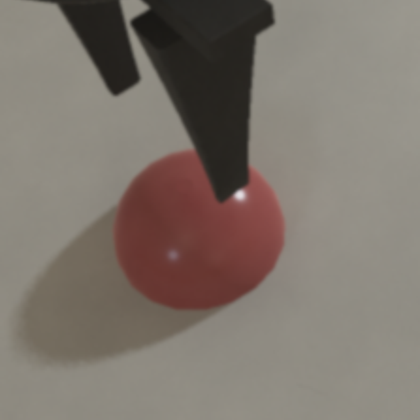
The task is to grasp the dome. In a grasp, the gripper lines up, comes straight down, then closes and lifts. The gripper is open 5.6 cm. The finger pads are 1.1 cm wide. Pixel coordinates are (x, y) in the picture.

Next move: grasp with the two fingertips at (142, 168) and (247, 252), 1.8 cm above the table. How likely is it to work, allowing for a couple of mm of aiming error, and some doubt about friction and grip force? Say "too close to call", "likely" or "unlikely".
too close to call
